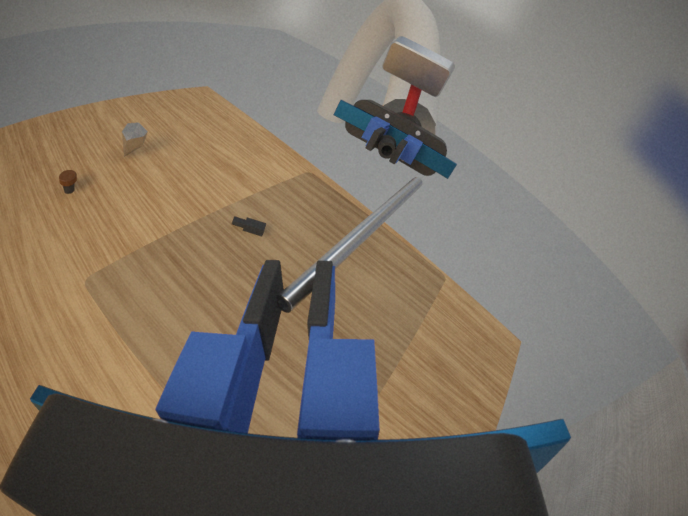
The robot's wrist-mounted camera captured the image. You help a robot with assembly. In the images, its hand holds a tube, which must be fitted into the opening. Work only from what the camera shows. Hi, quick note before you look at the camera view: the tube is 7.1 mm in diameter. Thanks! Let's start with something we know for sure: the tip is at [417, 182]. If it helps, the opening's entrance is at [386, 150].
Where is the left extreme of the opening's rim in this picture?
[381, 150]
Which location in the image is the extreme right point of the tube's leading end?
[422, 183]
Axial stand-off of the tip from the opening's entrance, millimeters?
Unclear when looking along the axis: about 37 to 64 mm. A look from the side would help.
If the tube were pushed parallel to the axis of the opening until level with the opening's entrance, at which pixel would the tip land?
[410, 158]
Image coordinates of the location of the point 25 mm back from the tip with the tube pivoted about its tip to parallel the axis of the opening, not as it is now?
[421, 197]
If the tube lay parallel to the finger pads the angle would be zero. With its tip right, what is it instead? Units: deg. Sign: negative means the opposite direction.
29
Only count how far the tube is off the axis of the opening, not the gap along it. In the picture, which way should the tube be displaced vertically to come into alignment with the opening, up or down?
Up
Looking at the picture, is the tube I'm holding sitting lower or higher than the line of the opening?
lower
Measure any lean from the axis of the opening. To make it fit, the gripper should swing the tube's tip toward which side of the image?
Left
